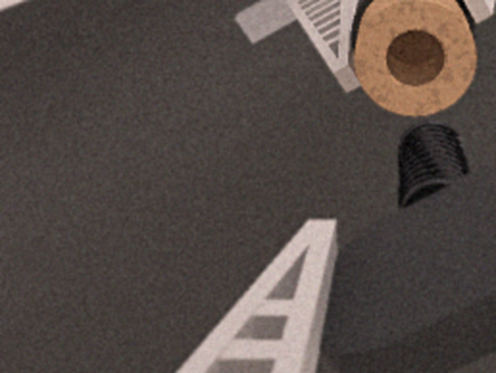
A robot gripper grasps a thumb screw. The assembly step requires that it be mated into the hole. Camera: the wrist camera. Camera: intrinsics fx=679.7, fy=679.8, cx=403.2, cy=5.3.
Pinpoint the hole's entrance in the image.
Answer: (415, 59)
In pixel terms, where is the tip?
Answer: (431, 149)
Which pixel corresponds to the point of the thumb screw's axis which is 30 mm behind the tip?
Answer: (446, 285)
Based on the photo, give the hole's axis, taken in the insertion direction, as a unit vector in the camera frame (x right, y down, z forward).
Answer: [-0.01, -0.25, 0.97]
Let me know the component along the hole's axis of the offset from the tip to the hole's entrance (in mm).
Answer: 23.0 mm
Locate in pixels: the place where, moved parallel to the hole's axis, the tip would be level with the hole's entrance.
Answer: (425, 90)
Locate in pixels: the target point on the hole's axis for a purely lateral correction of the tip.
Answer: (419, 111)
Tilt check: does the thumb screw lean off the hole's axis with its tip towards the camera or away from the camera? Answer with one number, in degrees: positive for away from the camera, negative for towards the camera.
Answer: -1
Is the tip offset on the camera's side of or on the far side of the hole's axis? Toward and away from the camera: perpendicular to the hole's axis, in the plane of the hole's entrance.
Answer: far side
